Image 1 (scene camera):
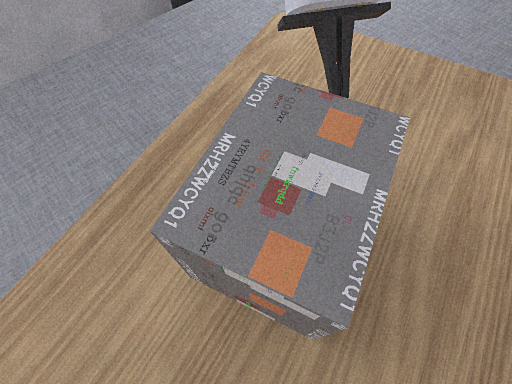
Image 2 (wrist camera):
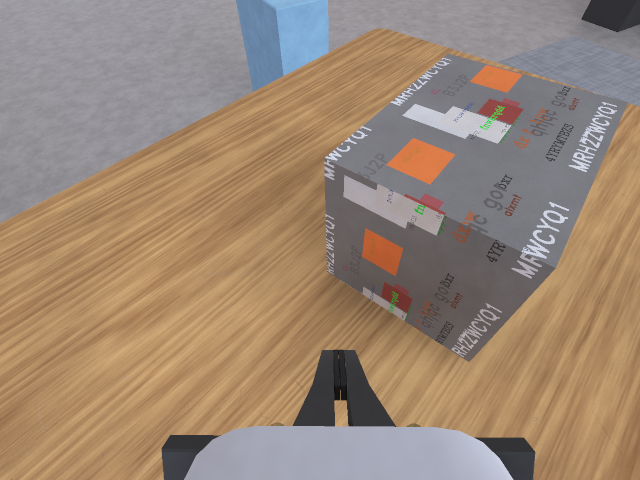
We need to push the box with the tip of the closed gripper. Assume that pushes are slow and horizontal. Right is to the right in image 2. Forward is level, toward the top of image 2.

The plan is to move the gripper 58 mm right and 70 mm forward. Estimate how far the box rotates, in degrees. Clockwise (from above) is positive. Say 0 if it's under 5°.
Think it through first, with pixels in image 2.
The push goes from (338, 355) to (434, 234).
In image 2, it goes mostly up.
The center of mass is at (457, 197). Projected to the push's height, it's at (456, 201).
The push's line passes through the center of mass.
Pushing up, through the center of mass, slides it with almost no turn.
Answer: 0

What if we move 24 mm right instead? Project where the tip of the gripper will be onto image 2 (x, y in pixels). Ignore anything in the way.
(389, 355)

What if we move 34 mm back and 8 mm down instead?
(340, 443)

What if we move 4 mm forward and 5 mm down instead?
(338, 352)
